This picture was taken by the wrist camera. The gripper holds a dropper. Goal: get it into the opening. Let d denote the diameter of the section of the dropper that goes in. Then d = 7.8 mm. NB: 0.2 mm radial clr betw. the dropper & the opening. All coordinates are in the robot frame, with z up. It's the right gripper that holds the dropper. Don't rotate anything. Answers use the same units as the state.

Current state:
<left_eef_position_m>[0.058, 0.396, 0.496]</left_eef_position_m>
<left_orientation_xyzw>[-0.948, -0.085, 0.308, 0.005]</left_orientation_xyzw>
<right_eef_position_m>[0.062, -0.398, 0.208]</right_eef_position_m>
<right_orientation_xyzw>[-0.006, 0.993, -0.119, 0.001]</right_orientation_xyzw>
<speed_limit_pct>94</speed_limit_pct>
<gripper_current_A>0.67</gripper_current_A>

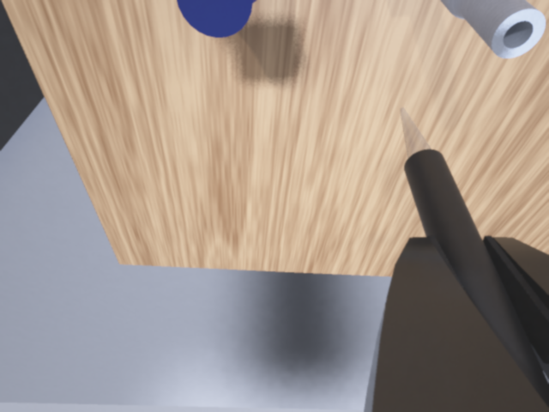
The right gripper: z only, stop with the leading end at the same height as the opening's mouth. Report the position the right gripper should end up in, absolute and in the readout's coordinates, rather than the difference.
[0.062, -0.398, 0.203]

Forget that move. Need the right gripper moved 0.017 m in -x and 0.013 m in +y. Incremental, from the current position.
[-0.017, 0.013, 0.000]
